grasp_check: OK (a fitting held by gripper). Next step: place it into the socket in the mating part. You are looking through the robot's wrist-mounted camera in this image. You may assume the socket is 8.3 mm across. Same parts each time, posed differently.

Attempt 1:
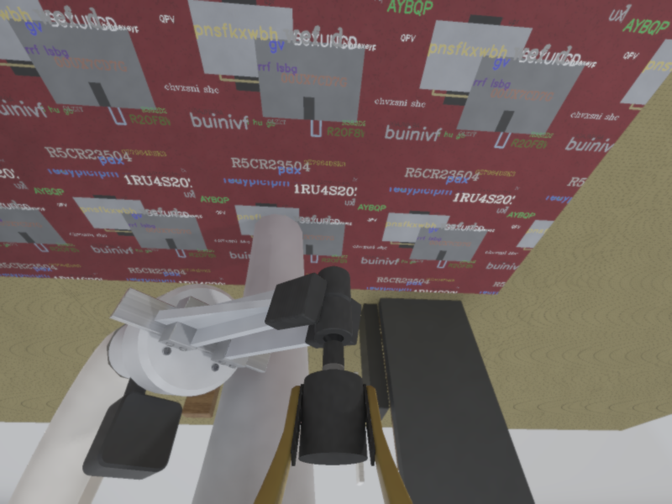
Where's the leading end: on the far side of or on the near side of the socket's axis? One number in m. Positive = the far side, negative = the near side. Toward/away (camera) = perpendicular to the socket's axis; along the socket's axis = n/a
0.0000
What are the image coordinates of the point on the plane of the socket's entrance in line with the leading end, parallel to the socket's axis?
[333, 338]

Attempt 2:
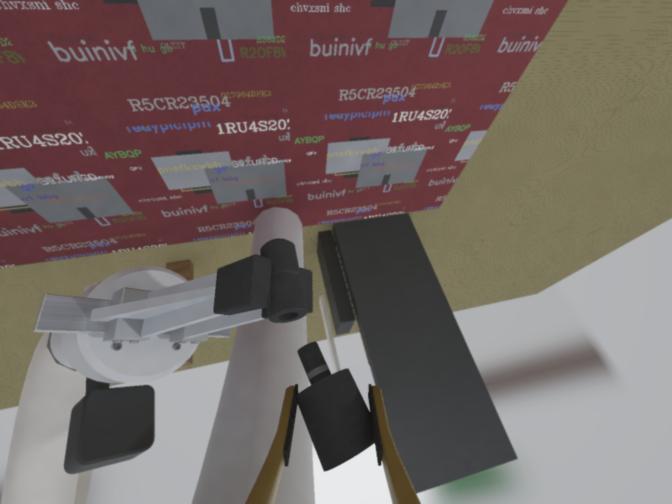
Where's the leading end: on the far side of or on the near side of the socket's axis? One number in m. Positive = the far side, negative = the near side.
0.0001
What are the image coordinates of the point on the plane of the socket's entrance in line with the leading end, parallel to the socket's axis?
[301, 314]
